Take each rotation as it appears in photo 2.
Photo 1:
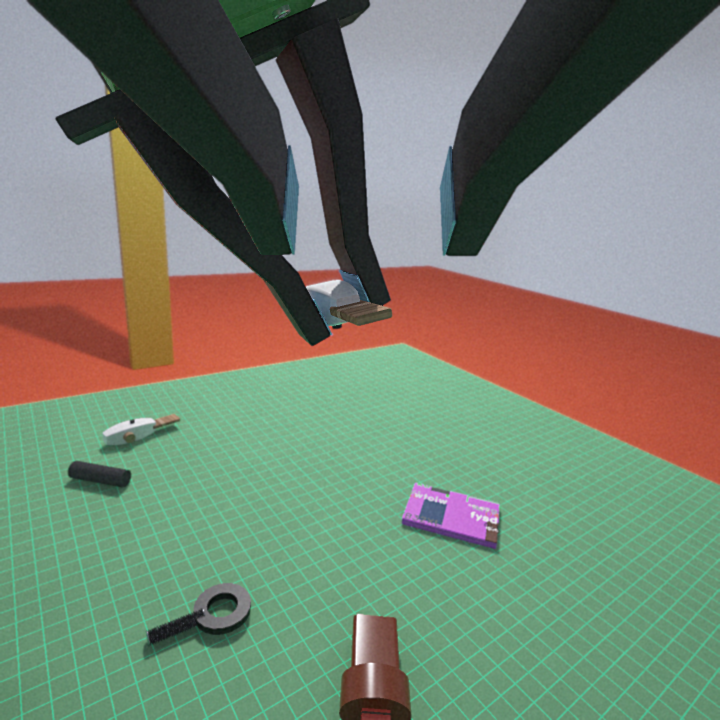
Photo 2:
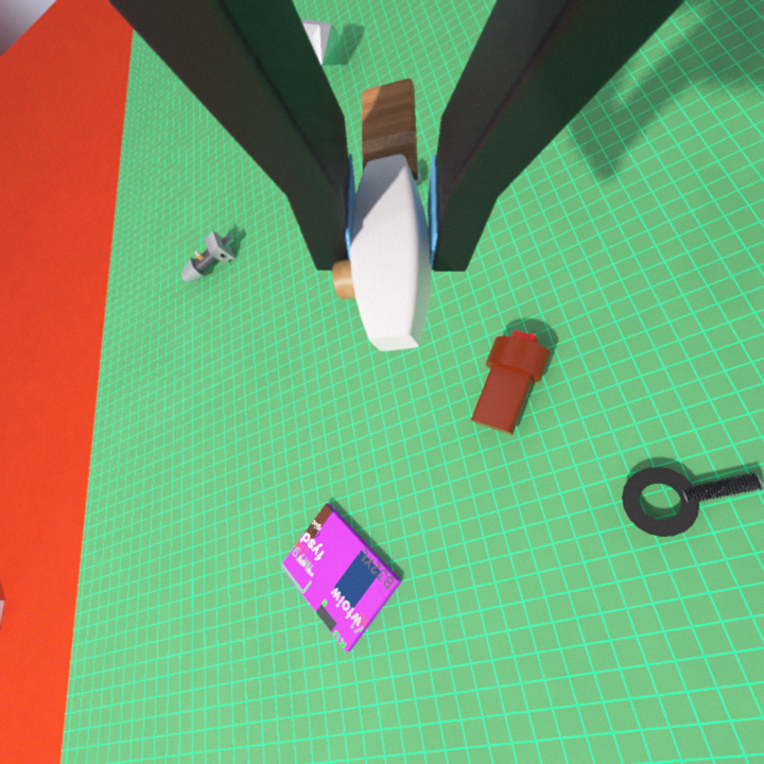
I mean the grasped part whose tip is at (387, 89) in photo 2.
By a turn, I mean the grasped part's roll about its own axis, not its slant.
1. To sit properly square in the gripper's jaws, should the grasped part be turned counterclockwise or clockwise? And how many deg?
17° clockwise
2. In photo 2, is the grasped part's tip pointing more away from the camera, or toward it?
Away
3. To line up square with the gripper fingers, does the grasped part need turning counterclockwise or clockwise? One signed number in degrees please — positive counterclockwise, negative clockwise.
-17
